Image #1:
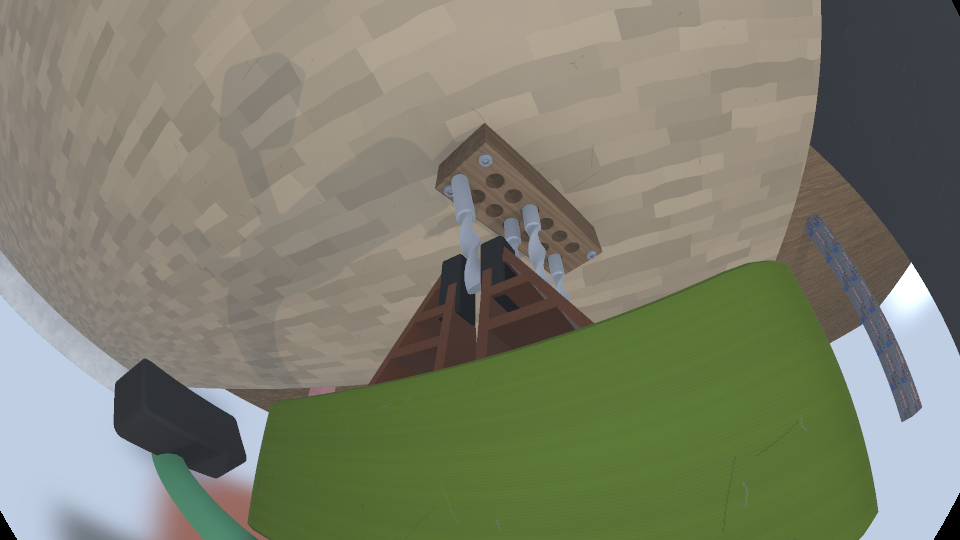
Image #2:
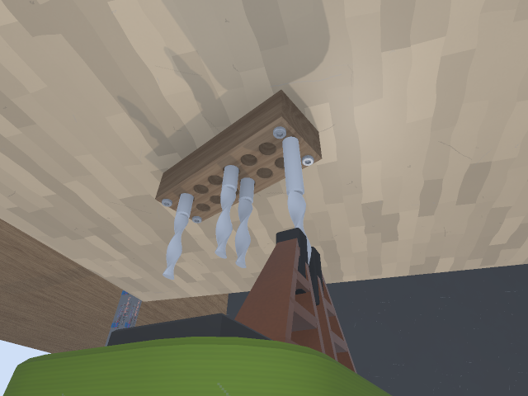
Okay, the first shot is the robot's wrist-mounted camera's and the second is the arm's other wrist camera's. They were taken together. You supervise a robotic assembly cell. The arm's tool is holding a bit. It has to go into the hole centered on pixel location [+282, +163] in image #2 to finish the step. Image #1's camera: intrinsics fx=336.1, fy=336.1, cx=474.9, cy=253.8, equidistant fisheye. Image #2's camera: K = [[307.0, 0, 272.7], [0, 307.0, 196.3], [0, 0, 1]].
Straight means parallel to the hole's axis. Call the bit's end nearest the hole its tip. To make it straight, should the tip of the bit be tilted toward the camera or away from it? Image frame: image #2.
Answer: The tip should be tilted 8° away from the camera.
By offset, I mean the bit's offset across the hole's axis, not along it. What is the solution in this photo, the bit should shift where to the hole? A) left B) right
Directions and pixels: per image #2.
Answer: A
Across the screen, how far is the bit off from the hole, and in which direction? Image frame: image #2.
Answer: 4.0 mm to the right
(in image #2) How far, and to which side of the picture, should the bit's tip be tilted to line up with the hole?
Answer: 3° to the right
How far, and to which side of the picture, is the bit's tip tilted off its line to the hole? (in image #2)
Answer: 3° to the left
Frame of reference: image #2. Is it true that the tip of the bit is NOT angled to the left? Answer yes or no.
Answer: no
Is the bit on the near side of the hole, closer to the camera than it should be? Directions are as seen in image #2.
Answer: Yes
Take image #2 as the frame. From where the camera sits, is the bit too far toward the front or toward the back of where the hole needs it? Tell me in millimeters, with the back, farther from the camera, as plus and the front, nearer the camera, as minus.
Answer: -16.2 mm
